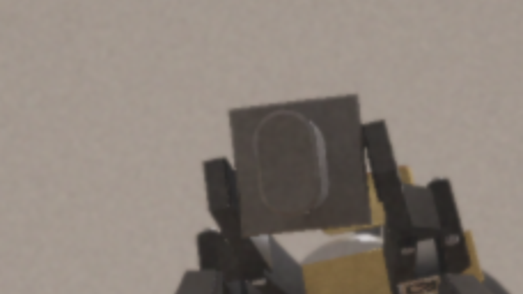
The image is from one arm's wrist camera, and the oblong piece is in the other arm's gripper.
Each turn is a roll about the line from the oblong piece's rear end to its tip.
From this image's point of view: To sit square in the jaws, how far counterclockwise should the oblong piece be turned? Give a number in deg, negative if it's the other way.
7
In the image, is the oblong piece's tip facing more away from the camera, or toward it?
Toward
